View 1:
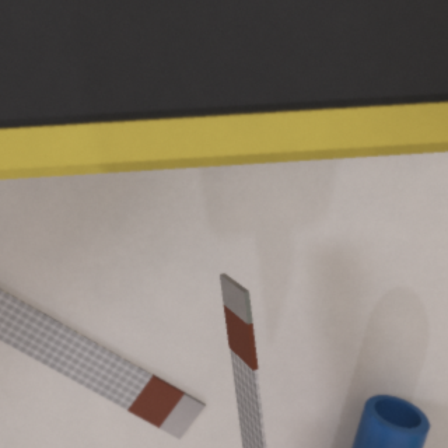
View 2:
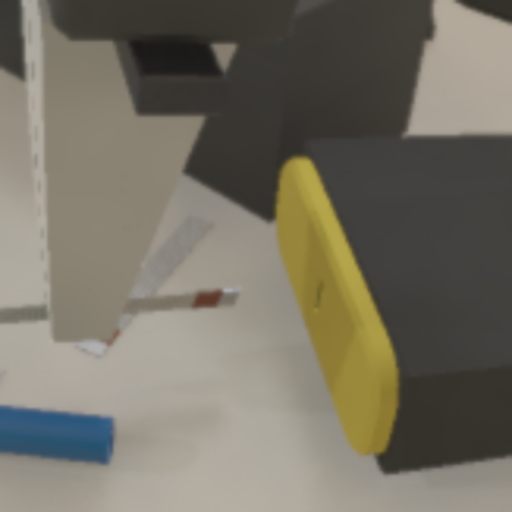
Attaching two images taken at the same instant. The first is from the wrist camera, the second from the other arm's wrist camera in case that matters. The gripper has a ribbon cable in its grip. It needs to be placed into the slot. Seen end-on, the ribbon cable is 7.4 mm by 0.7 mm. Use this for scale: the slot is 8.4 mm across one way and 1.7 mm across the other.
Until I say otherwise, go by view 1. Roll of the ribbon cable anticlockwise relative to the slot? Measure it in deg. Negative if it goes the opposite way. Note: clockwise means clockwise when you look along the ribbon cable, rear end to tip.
-21

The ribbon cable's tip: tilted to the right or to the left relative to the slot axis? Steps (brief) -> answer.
Tip at [233, 282]
20 mm back along its center line: [251, 429]
If it were straight, that would be at [242, 425]
The difference has a component of 9.7 px to the right
At about 7.83 px/mm, that's 9.7 / 7.83 = 1.2 mm
Its rear end leans asin(1.2 / 20) = 3° that way, so its tip points to the left
Answer: Left

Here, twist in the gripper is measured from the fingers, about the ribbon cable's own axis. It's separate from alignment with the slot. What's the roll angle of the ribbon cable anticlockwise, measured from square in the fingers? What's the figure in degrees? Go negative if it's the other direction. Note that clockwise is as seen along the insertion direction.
-21
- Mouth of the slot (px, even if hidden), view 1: [247, 135]
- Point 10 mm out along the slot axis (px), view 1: [251, 219]
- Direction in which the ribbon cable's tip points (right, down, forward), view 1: [-0.11, -0.97, -0.23]
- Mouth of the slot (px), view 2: [318, 296]
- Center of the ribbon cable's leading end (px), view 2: [237, 296]
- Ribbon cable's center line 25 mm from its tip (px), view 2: [126, 305]
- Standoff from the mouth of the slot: 18.1 mm
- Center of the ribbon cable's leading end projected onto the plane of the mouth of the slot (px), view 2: [315, 290]
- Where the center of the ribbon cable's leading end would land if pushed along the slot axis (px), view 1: [225, 135]
